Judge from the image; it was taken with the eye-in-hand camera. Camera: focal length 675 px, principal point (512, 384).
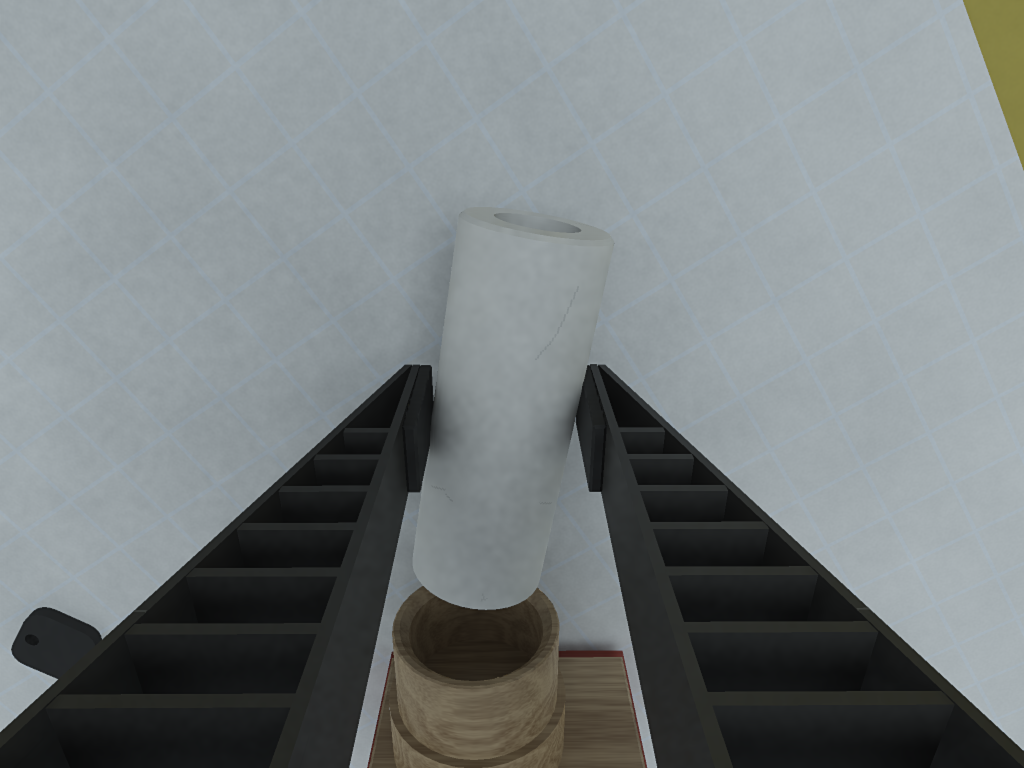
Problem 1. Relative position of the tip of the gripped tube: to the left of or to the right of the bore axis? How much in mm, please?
right, 0.4 mm

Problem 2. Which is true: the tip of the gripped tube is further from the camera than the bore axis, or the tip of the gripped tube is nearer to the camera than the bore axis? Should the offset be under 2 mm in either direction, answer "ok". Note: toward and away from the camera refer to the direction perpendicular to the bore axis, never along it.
further

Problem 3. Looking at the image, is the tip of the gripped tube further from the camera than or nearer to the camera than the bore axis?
further

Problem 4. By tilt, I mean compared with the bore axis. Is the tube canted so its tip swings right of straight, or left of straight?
Left

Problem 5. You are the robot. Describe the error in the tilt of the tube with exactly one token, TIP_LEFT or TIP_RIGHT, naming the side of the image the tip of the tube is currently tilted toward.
TIP_LEFT

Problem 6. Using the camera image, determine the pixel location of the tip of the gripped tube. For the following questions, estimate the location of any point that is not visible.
(476, 565)

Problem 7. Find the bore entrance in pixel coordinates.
(476, 621)

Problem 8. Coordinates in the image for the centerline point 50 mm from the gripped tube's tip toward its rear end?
(512, 361)

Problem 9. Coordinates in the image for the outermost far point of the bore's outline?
(475, 578)

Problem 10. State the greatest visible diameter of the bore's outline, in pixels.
134 px

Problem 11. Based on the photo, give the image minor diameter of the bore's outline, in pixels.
94 px

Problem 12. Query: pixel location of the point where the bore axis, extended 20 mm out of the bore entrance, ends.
(474, 549)

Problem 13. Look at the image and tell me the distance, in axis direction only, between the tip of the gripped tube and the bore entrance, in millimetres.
13.0 mm

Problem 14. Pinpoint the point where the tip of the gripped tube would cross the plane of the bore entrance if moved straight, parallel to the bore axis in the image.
(477, 610)

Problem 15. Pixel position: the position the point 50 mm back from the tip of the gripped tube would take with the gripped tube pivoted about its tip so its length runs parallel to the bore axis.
(472, 359)

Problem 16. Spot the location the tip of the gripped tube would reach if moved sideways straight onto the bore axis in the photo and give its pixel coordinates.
(475, 575)

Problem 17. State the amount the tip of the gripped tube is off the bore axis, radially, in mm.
3.7 mm
